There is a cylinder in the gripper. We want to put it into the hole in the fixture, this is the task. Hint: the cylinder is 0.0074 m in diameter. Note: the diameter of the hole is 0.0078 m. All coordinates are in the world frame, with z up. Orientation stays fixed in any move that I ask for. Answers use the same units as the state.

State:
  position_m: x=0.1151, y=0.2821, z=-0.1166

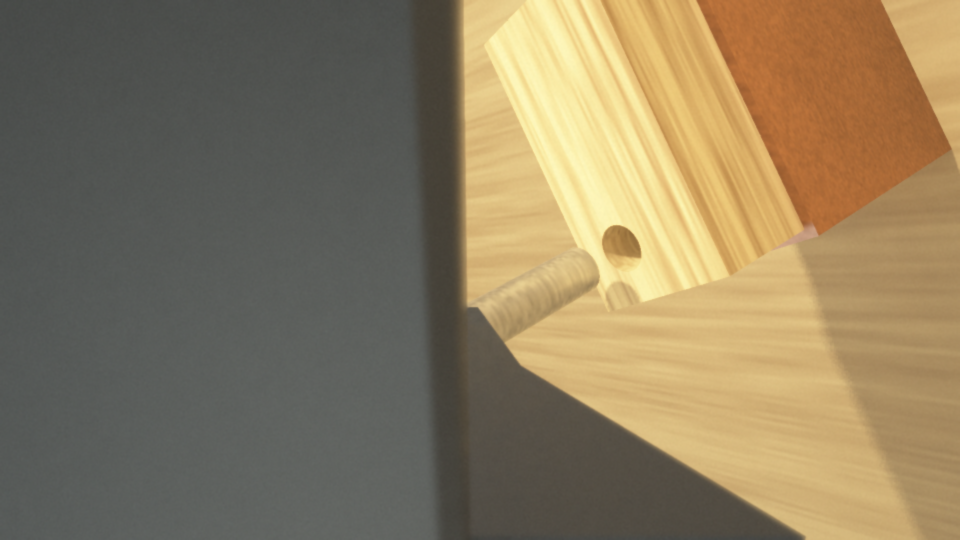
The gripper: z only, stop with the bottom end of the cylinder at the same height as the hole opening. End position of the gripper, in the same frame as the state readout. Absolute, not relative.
x=0.1151, y=0.2821, z=-0.1229
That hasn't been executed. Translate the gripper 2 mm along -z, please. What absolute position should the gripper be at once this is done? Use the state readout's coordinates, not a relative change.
x=0.1151, y=0.2821, z=-0.1186
